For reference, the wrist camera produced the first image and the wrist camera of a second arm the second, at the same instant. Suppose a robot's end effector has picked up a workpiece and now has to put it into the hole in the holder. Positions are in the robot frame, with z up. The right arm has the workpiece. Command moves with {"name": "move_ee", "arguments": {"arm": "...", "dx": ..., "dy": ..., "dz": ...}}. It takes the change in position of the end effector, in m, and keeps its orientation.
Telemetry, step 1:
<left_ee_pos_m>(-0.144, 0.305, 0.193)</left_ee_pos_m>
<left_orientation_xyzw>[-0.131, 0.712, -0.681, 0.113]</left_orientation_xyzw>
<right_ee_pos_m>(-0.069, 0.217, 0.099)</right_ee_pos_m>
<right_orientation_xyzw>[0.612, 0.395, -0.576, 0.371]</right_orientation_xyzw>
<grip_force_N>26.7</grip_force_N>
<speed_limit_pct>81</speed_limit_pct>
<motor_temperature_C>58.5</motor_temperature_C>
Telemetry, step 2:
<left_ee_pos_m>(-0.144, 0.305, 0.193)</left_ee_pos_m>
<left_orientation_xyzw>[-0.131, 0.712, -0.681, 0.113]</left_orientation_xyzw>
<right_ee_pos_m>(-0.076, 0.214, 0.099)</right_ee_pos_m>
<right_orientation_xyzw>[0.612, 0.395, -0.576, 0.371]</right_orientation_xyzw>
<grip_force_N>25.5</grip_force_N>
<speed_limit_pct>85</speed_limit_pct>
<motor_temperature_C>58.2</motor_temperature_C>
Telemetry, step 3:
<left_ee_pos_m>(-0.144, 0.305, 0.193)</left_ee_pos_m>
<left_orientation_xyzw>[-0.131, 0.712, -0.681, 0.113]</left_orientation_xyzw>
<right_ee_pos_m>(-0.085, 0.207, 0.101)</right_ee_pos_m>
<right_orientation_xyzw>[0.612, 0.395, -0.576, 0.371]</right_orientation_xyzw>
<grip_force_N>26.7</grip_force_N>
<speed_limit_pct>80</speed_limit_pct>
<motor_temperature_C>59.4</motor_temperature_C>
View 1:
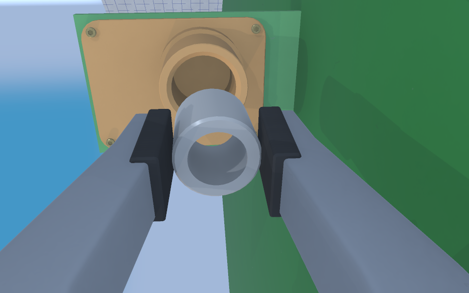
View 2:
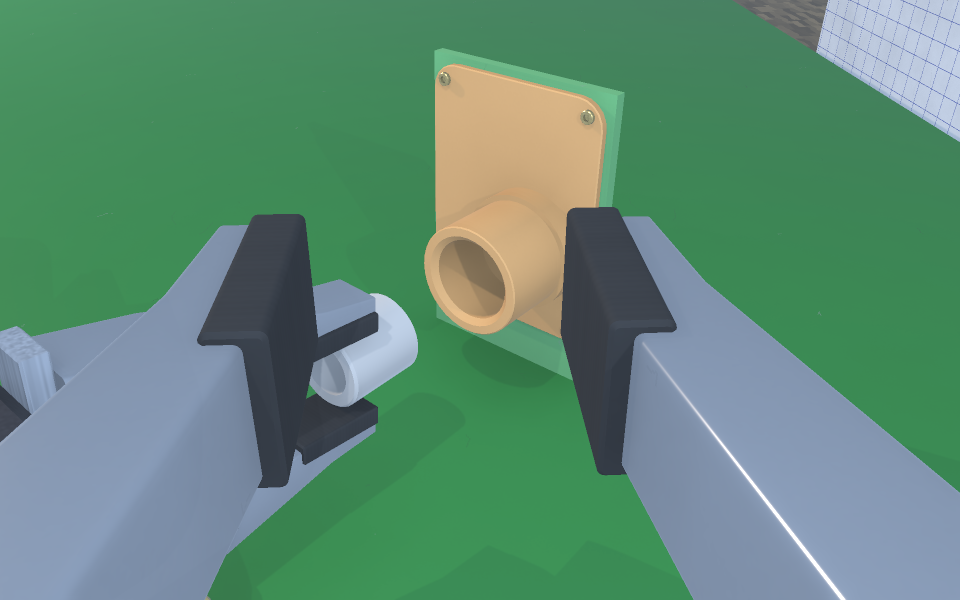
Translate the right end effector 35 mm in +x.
{"name": "move_ee", "arguments": {"arm": "right", "dx": 0.035, "dy": 0.000, "dz": 0.000}}
